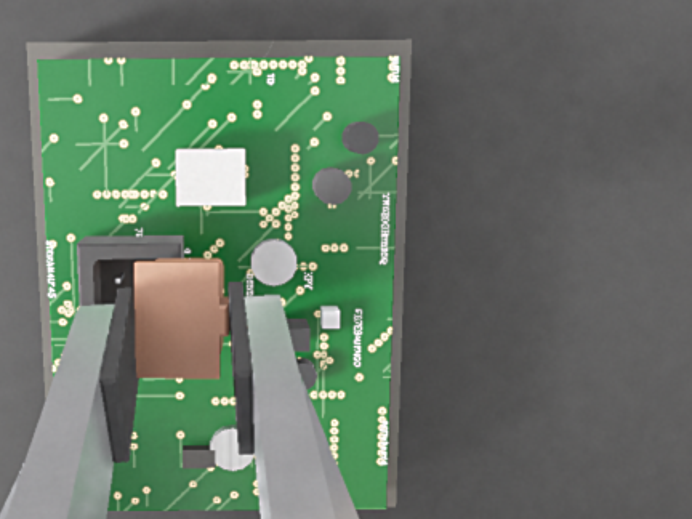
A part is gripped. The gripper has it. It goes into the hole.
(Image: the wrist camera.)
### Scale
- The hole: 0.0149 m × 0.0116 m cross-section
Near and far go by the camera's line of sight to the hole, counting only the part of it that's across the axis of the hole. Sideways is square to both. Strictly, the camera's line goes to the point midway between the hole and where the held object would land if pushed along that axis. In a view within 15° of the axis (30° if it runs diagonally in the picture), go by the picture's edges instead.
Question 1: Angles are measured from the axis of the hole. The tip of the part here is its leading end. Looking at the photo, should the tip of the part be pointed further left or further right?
It should be pointed further left.

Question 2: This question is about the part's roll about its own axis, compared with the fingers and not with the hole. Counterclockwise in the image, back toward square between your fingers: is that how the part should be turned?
Yes

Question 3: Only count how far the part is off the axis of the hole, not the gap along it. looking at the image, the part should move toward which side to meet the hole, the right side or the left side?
the left side

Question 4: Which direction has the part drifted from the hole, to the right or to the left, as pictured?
It has drifted to the right.

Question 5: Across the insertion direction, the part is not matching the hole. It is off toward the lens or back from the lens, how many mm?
Toward the lens, 4.0 mm.

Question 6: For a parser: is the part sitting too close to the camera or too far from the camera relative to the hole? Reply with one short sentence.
It is too close to the camera.

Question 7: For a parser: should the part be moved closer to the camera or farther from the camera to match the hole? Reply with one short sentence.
It should be moved farther from the camera.

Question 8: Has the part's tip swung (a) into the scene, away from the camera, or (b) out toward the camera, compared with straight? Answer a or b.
a

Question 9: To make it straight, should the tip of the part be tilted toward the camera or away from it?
The tip should be tilted 5.5° toward the camera.
